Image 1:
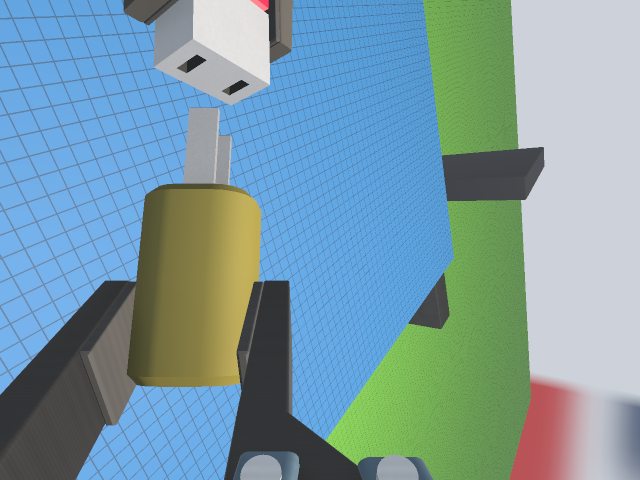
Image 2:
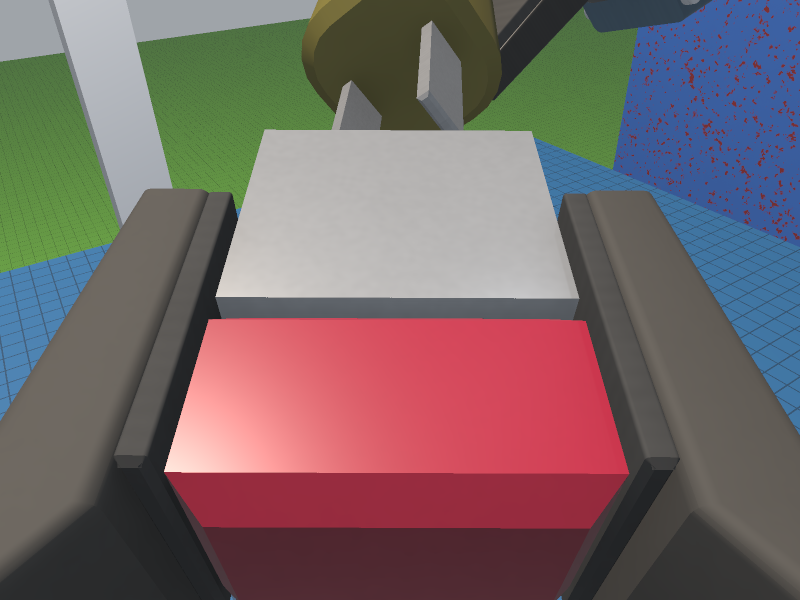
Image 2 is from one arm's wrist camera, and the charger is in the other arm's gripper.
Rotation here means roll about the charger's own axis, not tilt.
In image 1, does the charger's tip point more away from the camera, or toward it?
Away
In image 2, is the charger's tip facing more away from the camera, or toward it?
Toward
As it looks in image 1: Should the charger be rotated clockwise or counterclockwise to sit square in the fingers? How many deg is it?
0°
